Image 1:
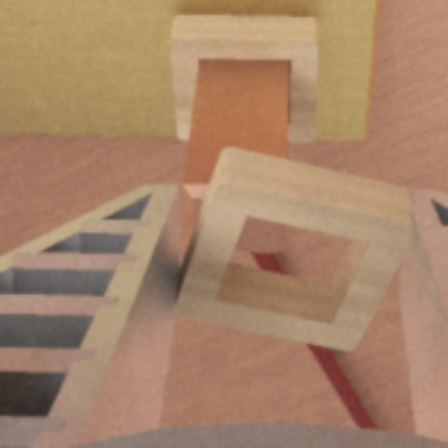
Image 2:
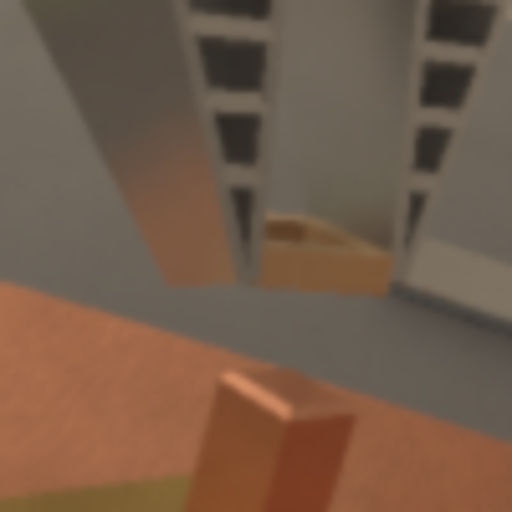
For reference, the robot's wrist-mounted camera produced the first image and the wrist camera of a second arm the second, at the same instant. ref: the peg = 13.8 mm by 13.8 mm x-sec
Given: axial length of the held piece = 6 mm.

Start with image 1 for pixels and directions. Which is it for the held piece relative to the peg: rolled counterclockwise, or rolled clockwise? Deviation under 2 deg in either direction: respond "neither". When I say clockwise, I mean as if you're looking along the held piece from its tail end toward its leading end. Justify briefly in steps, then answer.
Across its leading end, its midline runs from (199, 212) to (381, 253)
Matched to the peg, that would run from (196, 231) to (386, 235)
So it's rolled about 16° clockwise
Answer: Clockwise

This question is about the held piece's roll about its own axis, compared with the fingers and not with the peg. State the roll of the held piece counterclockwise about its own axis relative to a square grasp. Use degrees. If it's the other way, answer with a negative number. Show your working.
Across its leading end, its midline runs from (199, 212) to (381, 253)
Square in the fingers, that would run from (196, 231) to (386, 235)
So it's rolled about 16° clockwise
Answer: -16

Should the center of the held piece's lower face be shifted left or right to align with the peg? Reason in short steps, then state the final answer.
Leading end at (291, 233), peg at (235, 226)
Gap along the axis ≈ 11.3 mm
Pushed straight on, it lands at (292, 159)
Its miss has a component of 54.3 px right
Scale that way ≈ 7.56 px/mm
Offset = 54.3 / 7.56 = 7.2 mm
Answer: Left

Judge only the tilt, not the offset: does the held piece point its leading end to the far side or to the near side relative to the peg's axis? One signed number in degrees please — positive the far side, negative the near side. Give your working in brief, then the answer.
If it were straight, the held piece would be seen about 53° from end-on
It's seen about 48° from end-on
Its tail end leans 53 - 48 = 5° to the near side, so its leading end points to the far side
Answer: 5

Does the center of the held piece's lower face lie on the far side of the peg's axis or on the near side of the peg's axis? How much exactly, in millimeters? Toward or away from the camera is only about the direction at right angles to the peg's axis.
Near side, 14.1 mm

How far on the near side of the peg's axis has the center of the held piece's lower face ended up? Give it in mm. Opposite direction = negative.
14.1
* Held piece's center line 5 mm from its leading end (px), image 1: (291, 266)
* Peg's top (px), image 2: (291, 386)
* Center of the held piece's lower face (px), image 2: (281, 270)
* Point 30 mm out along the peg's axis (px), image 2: (348, 177)
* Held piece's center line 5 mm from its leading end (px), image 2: (288, 236)
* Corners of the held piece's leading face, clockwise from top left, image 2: (176, 244), (309, 254), (389, 297), (250, 287)
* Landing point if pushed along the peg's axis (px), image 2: (262, 343)

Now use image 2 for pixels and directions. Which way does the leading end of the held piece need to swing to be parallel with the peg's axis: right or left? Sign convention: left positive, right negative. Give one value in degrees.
4

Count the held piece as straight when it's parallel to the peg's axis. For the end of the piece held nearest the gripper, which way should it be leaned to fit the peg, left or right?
right
